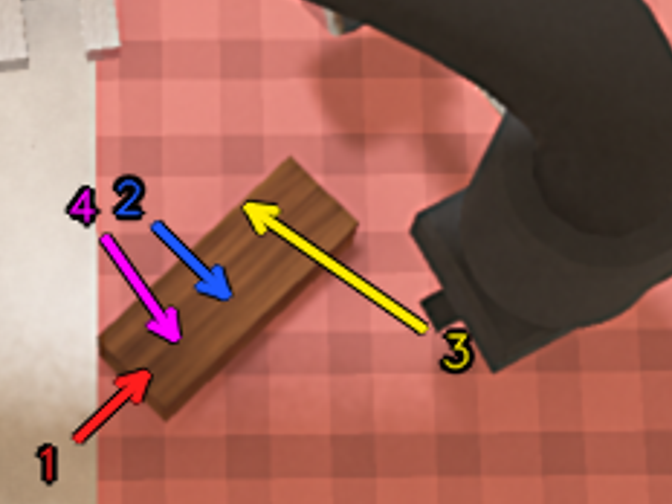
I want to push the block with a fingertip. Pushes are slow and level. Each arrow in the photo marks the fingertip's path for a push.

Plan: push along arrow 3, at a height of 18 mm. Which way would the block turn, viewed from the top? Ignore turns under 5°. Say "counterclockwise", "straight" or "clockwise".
counterclockwise
